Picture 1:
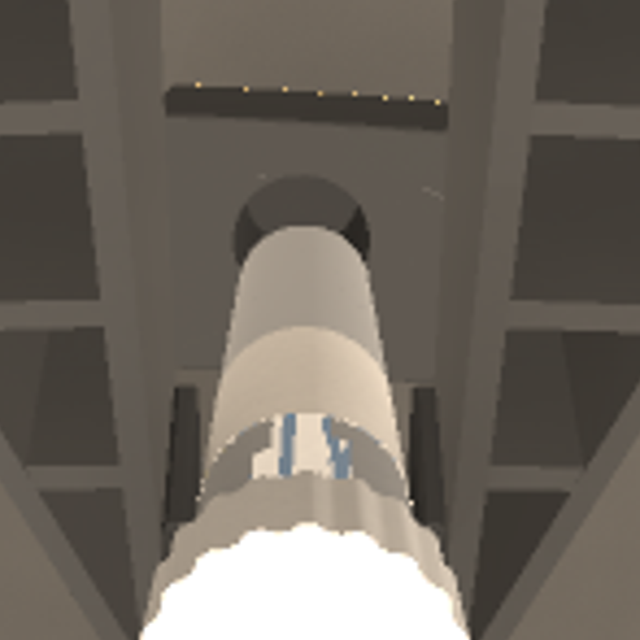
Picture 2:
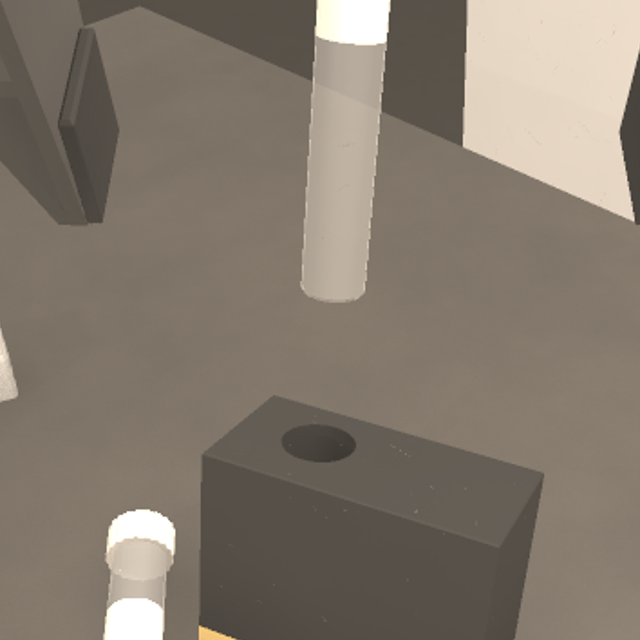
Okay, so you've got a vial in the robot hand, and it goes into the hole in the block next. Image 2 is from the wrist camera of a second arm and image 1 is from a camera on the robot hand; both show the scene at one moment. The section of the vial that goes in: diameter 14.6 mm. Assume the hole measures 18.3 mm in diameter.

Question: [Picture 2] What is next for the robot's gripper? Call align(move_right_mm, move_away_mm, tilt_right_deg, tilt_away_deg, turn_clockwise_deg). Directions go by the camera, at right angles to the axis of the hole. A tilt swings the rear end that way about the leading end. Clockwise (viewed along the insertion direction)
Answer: align(-0.8, -1.0, 0, 0, 0)
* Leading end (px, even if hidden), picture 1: (304, 286)
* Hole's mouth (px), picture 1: (301, 241)
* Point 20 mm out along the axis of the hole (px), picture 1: (301, 267)
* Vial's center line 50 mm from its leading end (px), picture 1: (304, 393)
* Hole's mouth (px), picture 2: (318, 442)
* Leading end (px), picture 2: (332, 291)
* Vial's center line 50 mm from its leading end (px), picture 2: (348, 67)
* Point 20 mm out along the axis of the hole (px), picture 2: (323, 369)
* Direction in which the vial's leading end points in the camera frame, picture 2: [-0.09, 0.88, 0.46]
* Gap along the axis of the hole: 39.4 mm
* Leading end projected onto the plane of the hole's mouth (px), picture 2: (322, 441)
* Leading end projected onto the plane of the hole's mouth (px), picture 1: (304, 232)
